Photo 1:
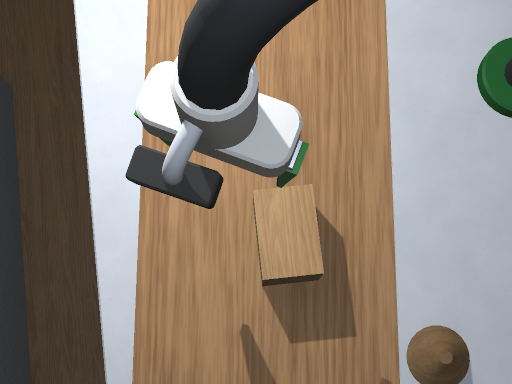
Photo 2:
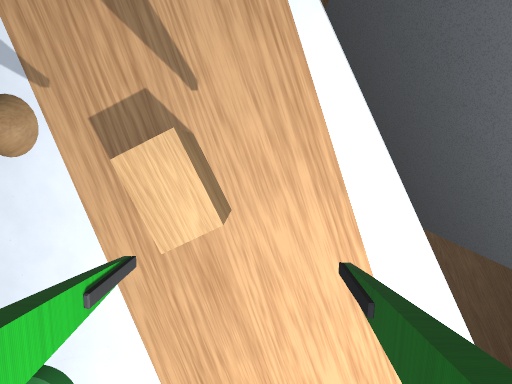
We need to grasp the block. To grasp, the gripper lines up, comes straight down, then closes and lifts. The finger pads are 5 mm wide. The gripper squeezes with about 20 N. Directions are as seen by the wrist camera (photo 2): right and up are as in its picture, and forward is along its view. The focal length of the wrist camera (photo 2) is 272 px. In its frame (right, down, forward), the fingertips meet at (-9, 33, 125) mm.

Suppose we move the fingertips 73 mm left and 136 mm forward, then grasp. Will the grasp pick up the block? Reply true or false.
false

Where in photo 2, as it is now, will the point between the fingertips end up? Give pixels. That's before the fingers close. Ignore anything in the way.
(170, 227)

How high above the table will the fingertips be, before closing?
33 mm
